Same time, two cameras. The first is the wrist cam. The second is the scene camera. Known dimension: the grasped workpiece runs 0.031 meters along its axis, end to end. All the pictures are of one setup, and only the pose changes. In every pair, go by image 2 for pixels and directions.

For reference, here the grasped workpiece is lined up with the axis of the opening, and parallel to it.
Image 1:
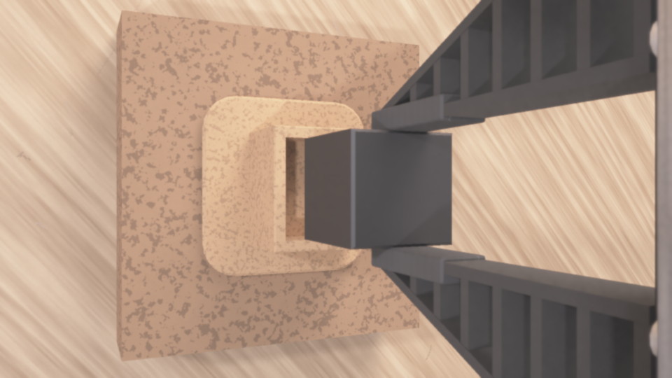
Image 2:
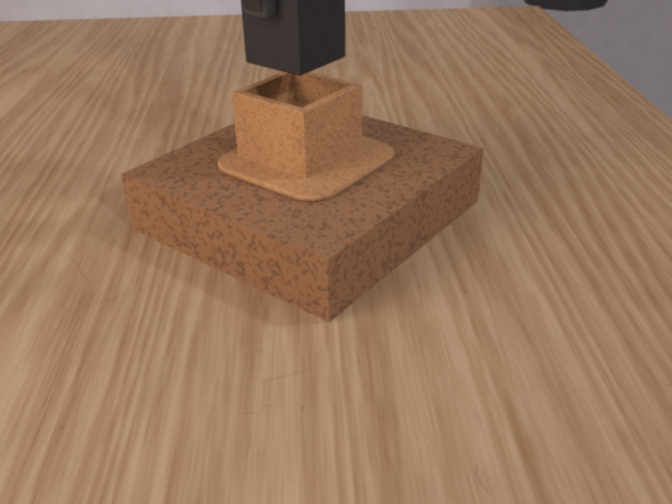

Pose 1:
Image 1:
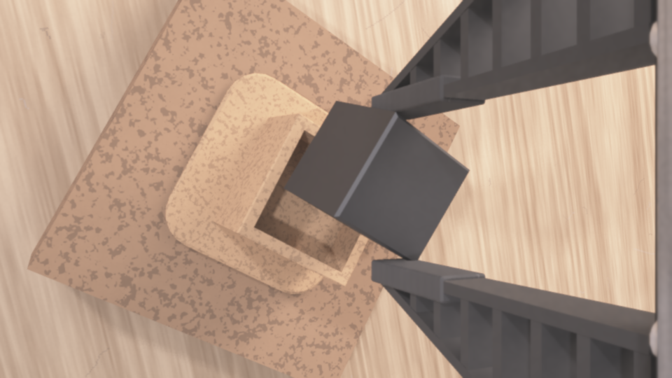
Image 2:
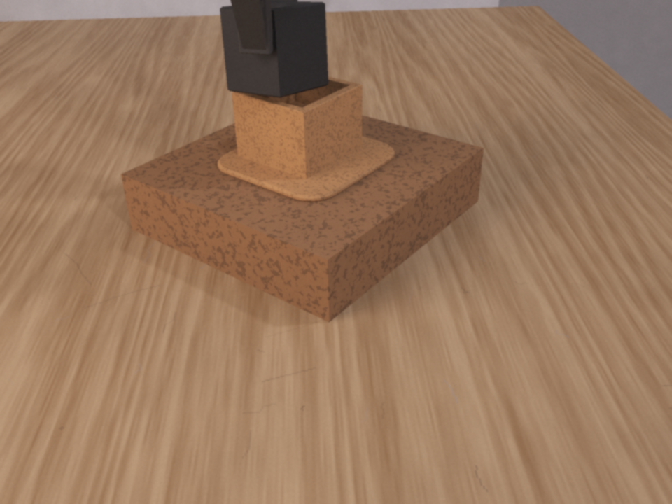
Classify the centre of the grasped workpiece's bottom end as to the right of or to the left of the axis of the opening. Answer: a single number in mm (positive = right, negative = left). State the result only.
-7
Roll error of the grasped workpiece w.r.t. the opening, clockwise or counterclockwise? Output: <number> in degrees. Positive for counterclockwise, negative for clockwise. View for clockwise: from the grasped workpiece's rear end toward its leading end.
-1
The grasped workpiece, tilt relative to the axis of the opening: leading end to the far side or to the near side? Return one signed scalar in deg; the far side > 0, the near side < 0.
-9
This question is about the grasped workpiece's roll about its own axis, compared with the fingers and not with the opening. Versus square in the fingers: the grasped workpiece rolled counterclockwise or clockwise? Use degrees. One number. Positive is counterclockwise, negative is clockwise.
-28
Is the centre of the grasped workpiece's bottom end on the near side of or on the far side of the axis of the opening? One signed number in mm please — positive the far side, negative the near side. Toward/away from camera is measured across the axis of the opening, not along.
-8
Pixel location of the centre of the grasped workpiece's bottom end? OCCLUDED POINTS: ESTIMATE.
(278, 88)
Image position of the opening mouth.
(297, 88)
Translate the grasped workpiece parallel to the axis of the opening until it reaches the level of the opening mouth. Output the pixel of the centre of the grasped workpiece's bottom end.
(278, 96)
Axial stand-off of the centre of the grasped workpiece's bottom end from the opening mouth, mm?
3 mm

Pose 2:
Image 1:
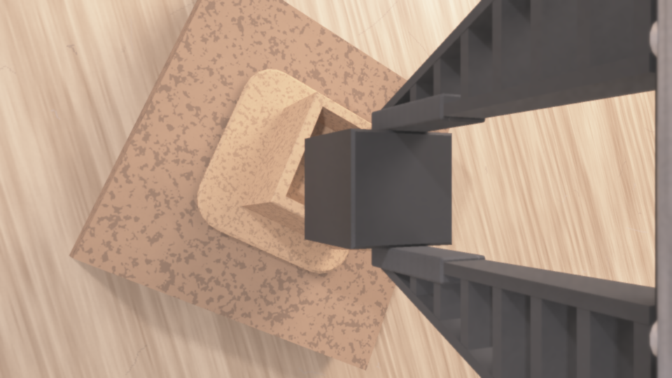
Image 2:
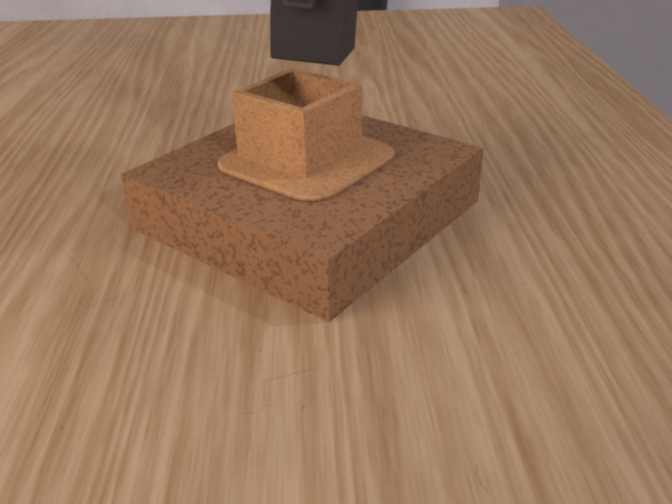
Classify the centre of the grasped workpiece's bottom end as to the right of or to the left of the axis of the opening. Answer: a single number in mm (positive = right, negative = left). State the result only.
+7
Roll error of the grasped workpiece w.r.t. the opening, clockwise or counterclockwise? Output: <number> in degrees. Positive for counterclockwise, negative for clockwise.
+25
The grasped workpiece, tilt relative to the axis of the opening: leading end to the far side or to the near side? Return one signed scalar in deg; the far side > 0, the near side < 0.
-3
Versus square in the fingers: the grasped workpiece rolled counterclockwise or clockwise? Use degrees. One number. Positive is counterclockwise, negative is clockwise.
0
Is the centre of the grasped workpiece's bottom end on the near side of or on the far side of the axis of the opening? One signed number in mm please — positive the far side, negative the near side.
+4
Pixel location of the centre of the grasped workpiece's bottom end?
(313, 54)
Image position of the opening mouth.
(297, 88)
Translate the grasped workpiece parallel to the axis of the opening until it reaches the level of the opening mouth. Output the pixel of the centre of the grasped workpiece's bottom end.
(314, 83)
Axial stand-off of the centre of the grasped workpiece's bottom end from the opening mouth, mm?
12 mm

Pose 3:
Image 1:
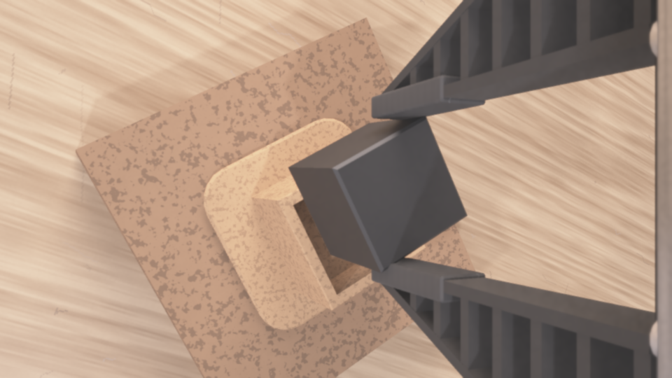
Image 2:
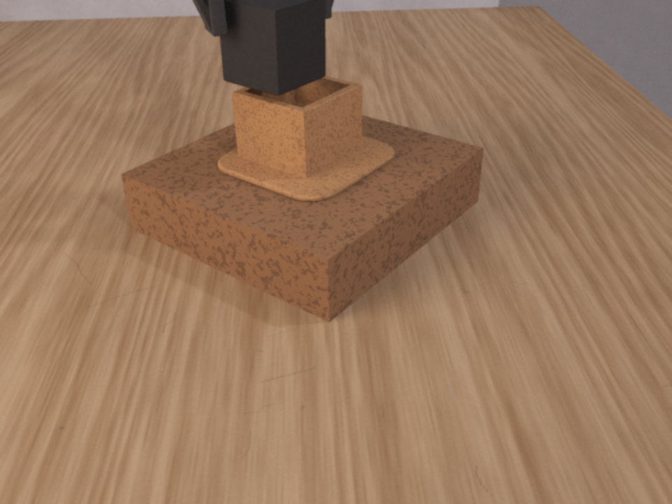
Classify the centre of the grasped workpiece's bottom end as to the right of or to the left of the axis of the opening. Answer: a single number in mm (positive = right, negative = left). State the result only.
-8
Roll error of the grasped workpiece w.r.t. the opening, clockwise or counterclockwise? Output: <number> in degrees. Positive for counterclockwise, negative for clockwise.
0
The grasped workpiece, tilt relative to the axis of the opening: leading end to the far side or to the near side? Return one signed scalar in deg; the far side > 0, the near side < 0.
-1
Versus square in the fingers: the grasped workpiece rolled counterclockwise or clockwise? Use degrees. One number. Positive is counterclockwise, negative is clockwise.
+28
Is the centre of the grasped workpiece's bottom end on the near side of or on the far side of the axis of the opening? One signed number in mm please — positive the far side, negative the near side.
-10
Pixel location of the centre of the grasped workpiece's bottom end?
(275, 79)
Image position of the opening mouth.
(297, 88)
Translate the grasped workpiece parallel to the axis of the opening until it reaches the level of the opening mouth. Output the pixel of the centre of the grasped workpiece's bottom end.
(276, 97)
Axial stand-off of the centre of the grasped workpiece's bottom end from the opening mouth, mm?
7 mm

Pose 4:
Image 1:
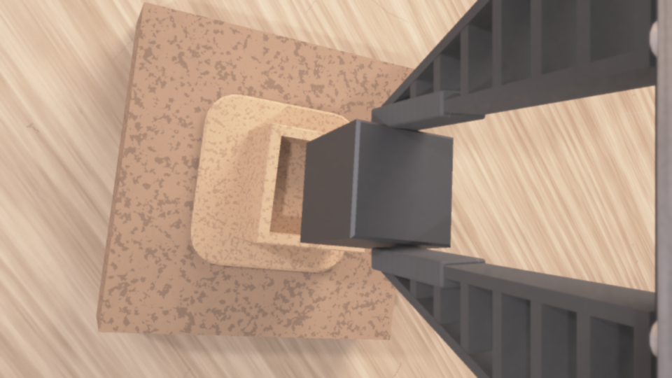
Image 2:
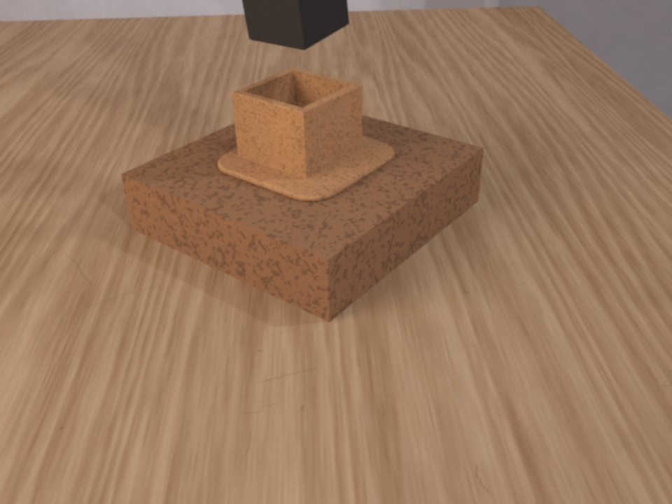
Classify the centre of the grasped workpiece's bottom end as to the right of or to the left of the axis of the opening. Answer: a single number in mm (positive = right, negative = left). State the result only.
+2
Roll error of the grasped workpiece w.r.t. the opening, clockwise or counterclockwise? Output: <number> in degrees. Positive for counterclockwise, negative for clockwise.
+1
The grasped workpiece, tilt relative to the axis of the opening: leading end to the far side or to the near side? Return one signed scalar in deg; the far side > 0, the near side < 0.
+4
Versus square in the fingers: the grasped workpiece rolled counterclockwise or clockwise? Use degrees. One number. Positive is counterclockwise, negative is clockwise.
-7
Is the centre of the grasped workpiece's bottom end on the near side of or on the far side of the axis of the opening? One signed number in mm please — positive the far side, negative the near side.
+1
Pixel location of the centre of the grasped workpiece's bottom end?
(299, 32)
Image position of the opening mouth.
(297, 88)
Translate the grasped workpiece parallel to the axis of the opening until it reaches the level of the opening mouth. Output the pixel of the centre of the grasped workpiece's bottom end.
(301, 86)
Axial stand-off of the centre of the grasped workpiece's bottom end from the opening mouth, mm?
21 mm

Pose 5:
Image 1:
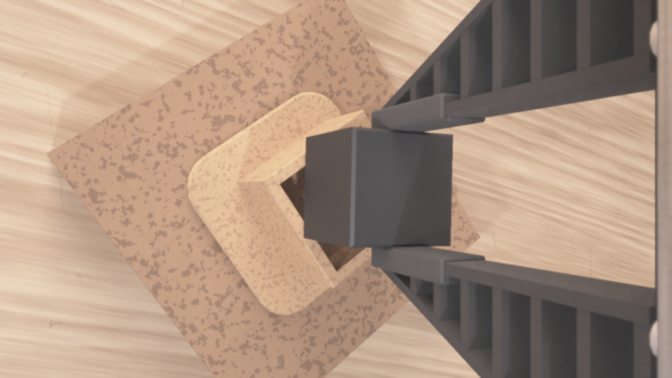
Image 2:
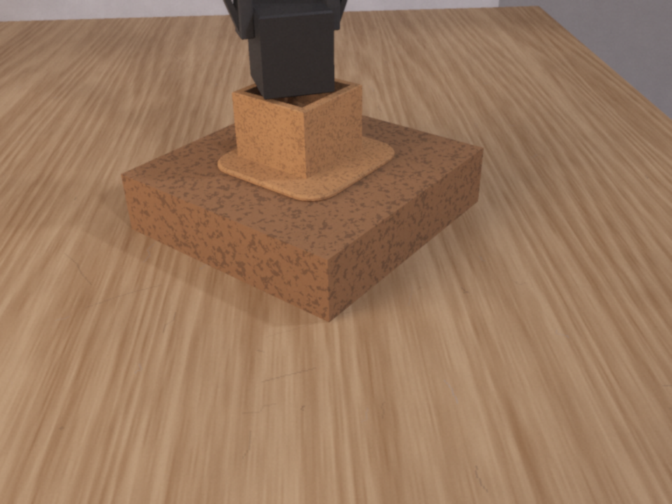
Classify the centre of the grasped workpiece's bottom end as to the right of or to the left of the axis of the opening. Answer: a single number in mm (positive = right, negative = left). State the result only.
-2
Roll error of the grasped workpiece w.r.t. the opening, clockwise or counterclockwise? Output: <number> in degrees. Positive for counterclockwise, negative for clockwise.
-36
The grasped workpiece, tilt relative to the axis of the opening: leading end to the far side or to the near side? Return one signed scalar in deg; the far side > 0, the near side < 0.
0
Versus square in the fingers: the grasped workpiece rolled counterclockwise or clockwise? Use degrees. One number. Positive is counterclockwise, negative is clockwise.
-1
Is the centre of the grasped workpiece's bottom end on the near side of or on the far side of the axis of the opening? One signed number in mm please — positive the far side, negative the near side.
-1
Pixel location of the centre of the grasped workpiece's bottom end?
(291, 84)
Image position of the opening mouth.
(297, 88)
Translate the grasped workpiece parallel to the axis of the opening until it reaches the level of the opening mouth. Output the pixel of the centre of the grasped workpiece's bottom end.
(291, 89)
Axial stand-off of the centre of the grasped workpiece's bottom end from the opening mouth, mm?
2 mm
